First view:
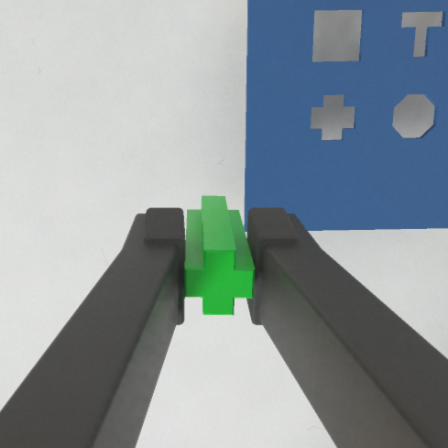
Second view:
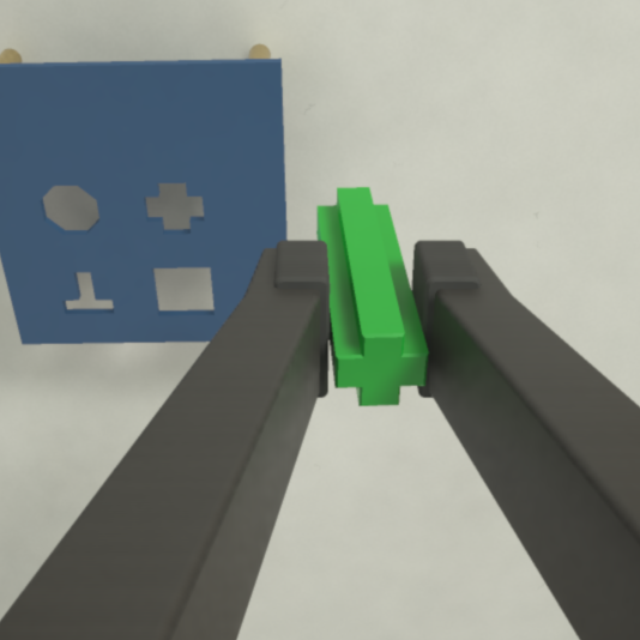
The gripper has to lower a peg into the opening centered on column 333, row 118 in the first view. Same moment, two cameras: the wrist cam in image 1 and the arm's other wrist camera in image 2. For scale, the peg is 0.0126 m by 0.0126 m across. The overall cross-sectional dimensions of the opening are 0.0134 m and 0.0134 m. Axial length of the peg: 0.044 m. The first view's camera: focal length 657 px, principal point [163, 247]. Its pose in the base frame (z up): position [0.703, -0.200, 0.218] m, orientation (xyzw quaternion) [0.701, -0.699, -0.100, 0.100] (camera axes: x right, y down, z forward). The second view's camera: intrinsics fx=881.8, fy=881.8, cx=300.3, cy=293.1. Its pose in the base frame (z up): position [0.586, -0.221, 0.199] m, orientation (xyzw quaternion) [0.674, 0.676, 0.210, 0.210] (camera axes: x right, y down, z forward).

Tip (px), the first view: [212, 220]
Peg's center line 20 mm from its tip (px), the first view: [215, 244]
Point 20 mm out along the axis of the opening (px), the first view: [352, 125]
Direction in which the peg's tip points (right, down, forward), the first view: [0.04, -0.30, 0.95]
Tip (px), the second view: [351, 218]
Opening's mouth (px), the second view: [174, 209]
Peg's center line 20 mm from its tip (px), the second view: [363, 278]
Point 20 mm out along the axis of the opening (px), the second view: [163, 255]
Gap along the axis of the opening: 41.1 mm
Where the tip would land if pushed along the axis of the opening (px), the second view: [342, 124]
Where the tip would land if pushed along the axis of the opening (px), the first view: [203, 188]

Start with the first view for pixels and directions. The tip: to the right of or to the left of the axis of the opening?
Left

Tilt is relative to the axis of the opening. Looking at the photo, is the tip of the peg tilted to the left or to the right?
To the right.

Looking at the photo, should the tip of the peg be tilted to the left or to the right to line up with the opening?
To the left.

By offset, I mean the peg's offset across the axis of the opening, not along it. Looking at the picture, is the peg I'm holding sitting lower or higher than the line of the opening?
lower
